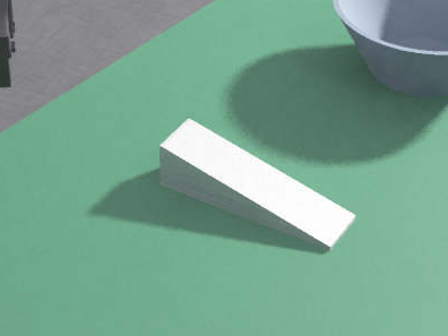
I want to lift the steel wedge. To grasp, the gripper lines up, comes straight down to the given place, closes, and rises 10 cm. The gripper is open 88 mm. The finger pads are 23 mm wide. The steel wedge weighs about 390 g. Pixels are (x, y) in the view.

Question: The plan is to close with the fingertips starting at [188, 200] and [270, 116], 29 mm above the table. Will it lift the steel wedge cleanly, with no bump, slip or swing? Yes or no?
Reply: No
